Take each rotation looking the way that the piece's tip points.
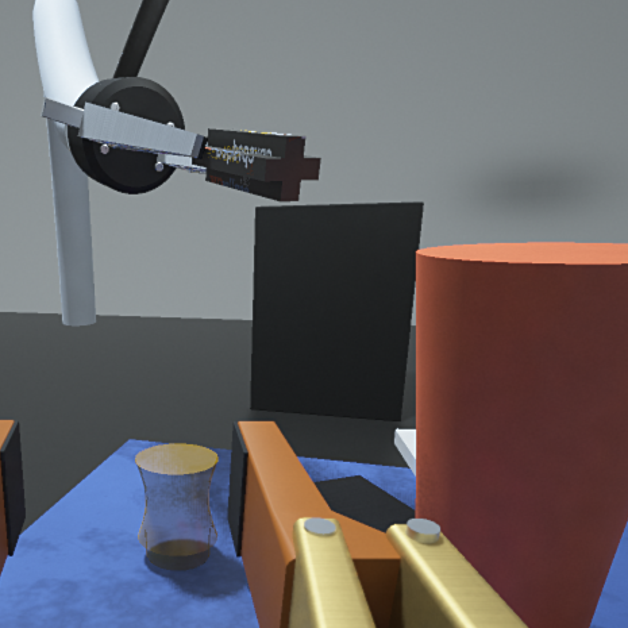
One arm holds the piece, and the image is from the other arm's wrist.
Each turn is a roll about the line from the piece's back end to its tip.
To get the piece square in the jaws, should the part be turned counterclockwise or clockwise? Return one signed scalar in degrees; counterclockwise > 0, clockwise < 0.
16.5
